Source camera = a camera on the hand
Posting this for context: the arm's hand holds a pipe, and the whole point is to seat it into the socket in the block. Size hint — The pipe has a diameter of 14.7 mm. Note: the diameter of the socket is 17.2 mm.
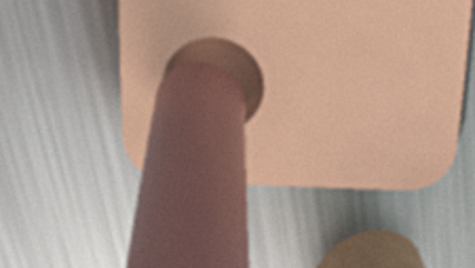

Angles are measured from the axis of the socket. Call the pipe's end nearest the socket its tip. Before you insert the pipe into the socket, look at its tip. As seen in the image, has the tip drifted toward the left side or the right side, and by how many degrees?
The left side, 4 degrees

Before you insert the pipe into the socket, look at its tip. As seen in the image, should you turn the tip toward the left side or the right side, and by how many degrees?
The right side, 4 degrees

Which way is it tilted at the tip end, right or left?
left

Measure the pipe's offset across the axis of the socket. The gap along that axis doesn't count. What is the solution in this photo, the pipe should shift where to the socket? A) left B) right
B

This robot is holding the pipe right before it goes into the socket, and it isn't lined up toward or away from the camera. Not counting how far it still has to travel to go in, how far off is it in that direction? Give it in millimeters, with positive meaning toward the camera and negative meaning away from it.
-2.0 mm
